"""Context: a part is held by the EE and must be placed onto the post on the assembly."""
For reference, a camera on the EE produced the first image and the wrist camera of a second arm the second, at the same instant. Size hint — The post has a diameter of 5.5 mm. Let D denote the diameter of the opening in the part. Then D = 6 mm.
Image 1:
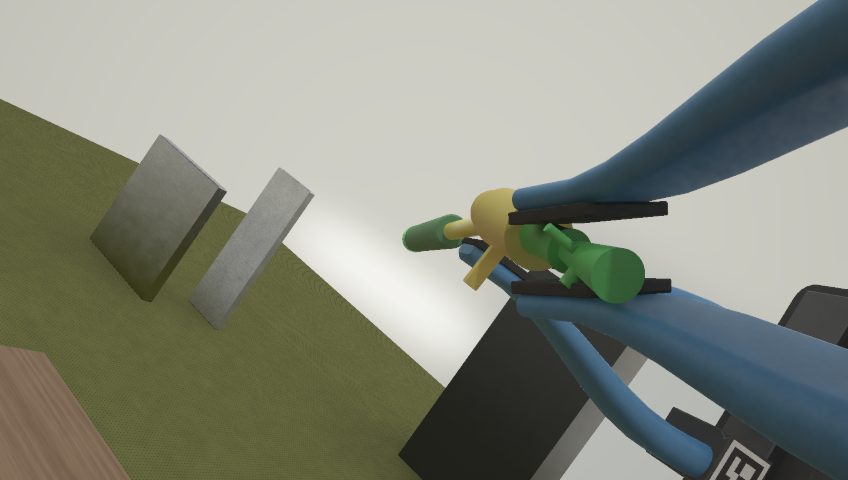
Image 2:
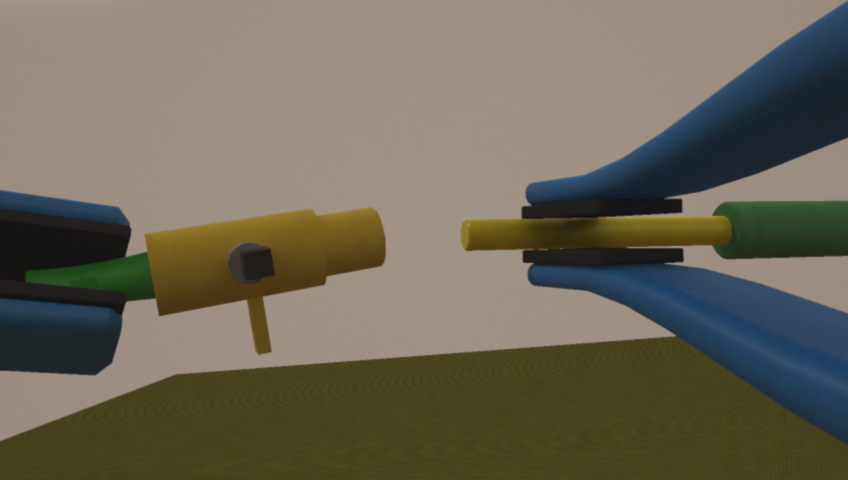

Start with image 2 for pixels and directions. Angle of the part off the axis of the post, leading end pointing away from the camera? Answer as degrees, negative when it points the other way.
6

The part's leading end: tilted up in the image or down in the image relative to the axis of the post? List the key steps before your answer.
Leading end at (376, 236)
30 mm back along its center line: (199, 266)
If it were straight, that would be at (196, 239)
The difference has a component of 26.9 px down in the image
At about 6.17 px/mm, that's 26.9 / 6.17 = 4.4 mm
Its tail end leans asin(4.4 / 30) = 8° that way, so its leading end points up in the image
=> Up

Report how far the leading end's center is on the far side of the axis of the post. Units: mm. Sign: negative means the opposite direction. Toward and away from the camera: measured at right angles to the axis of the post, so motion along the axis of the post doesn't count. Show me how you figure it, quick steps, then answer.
Image 2: leading end at (376, 236), post at (464, 235)
Image 1: leading end at (492, 212), post at (488, 223)
Let g be the gap along the axis, d the offset away from image 2's camera, and s the offset downward in image 2
s ≈ 0.0 mm
In image 2 it looks 15.2 mm out along the axis: 0.96 g + 0.29 d = 15.2
In image 1 it looks 1.3 mm out along the axis: 0.23 g - 0.67 d - 0.71 s = 1.3
Solving: g = 14.9 mm, d = 3.2 mm
=> 3.2
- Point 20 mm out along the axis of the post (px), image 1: (508, 219)
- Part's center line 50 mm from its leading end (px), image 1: (561, 247)
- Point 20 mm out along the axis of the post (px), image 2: (350, 237)
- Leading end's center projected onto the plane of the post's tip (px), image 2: (459, 235)
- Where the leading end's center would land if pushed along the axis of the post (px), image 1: (478, 216)
